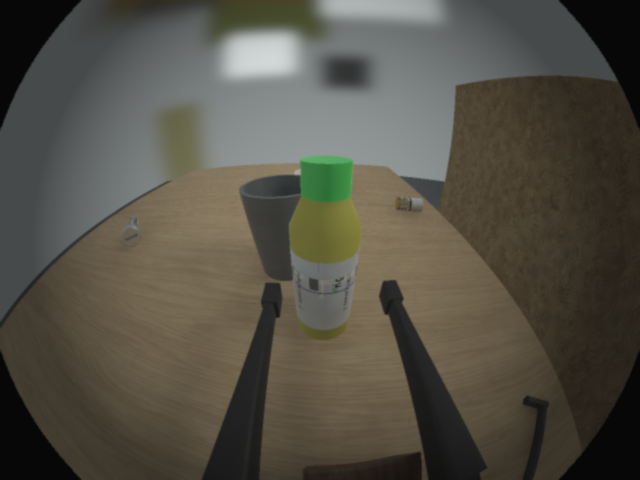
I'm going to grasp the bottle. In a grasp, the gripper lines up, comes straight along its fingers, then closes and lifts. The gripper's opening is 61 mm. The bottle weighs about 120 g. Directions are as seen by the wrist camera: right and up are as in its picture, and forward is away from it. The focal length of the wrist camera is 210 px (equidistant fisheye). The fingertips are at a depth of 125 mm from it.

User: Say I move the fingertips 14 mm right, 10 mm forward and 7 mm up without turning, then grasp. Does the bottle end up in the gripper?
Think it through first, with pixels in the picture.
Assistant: Open fingertips: (305, 277) and (395, 275)
Their height above the table: 57 mm
Way in: a finger hits the bottle at (303, 277).
Answer: No

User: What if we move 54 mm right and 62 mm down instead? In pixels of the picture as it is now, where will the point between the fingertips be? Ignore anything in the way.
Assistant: (403, 367)

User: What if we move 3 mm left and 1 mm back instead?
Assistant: (326, 291)

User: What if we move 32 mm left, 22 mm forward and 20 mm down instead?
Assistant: (285, 309)

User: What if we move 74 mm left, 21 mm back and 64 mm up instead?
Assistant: (202, 182)
